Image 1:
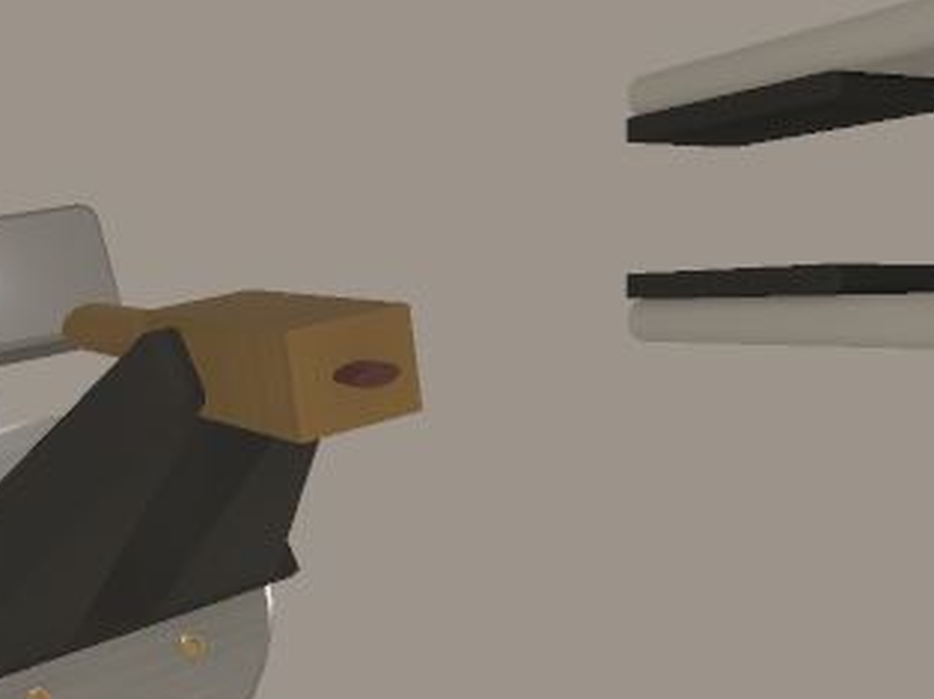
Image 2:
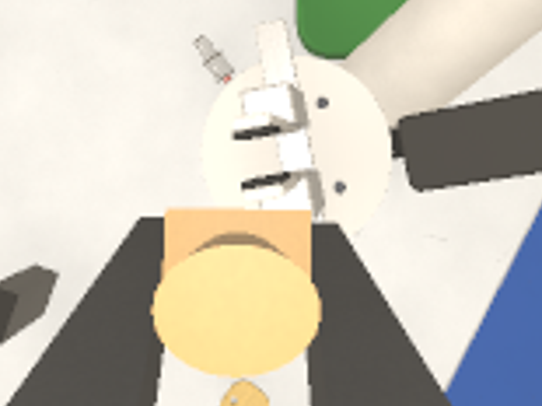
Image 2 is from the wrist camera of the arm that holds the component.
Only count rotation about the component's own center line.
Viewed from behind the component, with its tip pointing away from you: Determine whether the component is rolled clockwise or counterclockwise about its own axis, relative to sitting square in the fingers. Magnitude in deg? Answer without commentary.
counterclockwise, 1°
